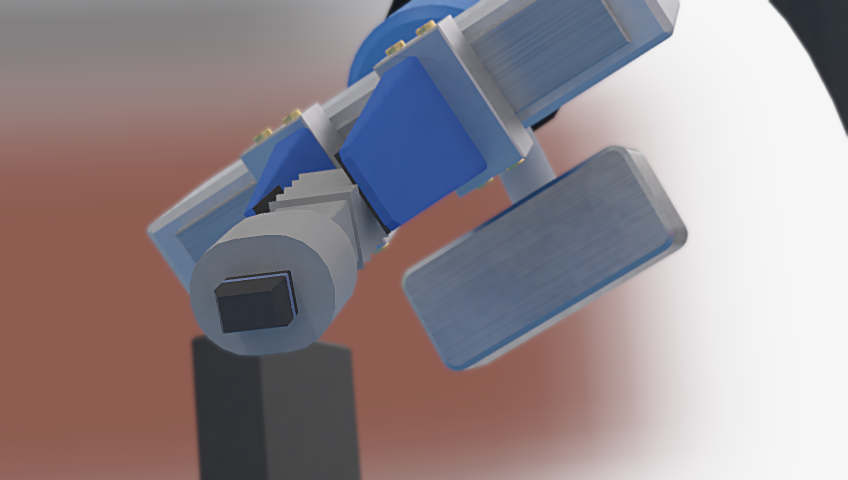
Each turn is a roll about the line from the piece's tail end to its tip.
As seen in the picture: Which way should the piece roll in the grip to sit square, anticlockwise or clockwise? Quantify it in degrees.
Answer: Anticlockwise, 24 degrees
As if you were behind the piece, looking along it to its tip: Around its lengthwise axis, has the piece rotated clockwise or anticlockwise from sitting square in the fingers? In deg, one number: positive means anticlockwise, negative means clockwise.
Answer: 24
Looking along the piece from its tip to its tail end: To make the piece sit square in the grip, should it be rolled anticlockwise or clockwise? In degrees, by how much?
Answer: Anticlockwise, 24 degrees
